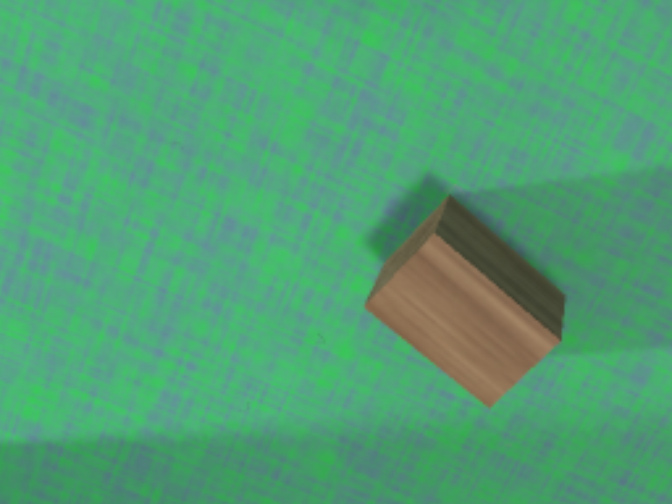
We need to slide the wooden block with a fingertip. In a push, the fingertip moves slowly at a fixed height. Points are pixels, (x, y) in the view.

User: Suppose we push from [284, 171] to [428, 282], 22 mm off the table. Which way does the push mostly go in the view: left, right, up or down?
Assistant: right

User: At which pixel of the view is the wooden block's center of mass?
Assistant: [469, 300]

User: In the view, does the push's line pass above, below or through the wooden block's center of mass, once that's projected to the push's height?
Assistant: Through it

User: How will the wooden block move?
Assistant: It slides along with almost no turn.
